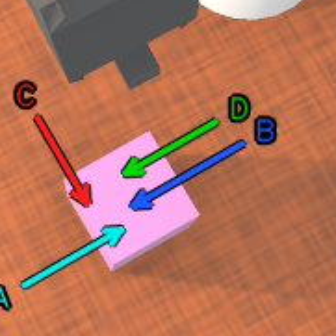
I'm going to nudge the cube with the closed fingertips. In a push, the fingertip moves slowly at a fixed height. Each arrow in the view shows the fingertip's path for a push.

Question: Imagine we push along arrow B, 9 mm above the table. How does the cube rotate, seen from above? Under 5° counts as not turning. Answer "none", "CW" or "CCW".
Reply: none
